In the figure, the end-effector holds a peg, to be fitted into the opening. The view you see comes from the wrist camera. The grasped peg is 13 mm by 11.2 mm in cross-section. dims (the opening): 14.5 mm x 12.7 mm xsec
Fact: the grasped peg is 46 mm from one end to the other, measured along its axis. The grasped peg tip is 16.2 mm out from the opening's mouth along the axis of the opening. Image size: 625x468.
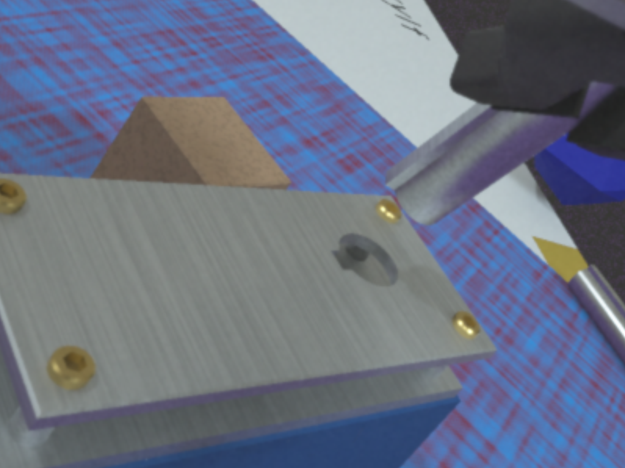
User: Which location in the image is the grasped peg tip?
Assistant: (418, 196)

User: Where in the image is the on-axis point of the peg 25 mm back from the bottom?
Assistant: (520, 122)

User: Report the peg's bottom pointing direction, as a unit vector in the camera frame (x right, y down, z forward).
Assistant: [-0.67, 0.54, 0.51]

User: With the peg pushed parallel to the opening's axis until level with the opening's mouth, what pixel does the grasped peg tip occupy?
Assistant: (367, 259)

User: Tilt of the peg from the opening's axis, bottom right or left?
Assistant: Left

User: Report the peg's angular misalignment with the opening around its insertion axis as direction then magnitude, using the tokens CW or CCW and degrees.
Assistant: CW 27

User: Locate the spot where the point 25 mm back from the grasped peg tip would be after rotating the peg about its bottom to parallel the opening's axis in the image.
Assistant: (504, 89)

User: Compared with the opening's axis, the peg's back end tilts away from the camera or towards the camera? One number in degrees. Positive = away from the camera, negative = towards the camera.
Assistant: -12

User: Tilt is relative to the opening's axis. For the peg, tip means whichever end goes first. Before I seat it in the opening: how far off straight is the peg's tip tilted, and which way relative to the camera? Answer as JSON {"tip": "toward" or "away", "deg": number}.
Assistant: {"tip": "away", "deg": 12}

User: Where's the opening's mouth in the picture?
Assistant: (368, 259)

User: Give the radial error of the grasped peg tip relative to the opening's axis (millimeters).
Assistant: 0.4 mm

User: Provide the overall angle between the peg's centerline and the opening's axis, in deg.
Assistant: 17°
